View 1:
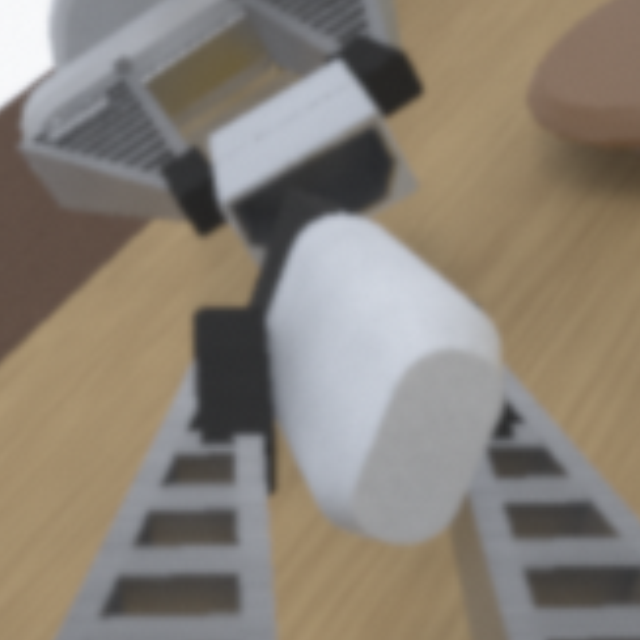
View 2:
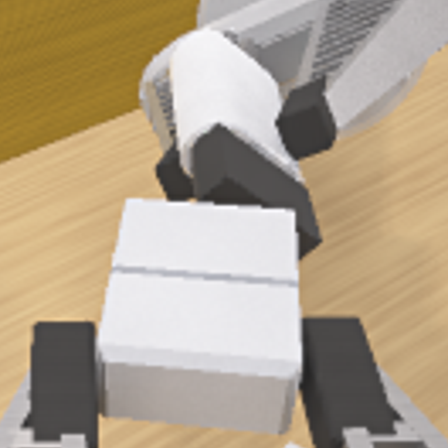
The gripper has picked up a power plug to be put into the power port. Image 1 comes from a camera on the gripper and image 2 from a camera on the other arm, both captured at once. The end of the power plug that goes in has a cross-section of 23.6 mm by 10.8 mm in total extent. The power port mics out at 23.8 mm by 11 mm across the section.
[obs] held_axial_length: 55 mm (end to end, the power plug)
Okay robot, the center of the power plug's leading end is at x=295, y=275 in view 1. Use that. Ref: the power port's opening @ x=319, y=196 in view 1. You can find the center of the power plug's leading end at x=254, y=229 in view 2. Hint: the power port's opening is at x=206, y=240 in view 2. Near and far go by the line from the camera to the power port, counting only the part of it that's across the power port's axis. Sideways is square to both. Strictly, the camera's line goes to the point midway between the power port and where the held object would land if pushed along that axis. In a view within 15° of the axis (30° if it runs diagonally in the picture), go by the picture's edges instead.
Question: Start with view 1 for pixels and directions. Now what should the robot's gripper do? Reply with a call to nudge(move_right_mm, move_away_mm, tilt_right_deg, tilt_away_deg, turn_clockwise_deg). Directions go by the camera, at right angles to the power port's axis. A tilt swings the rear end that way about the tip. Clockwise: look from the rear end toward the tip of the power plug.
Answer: nudge(7.1, -6.1, -7, 5, 39)
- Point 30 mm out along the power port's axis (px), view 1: x=355, y=280
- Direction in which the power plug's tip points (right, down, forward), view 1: [-0.13, -0.31, 0.94]
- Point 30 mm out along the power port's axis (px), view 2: x=214, y=143
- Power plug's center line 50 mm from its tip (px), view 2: x=223, y=77
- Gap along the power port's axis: 10 mm
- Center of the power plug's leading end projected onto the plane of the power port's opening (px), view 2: x=253, y=266
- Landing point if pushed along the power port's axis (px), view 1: x=287, y=247
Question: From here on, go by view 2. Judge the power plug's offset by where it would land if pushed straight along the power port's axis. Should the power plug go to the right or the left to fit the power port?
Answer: It should go to the left.
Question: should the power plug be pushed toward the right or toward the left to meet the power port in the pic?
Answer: toward the left
